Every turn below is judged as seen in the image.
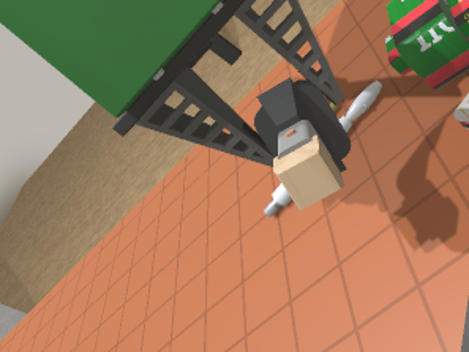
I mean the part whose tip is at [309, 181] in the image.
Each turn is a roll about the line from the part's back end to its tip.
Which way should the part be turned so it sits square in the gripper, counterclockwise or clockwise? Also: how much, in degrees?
Counterclockwise, 16°

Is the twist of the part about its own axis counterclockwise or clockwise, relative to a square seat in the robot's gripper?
Clockwise
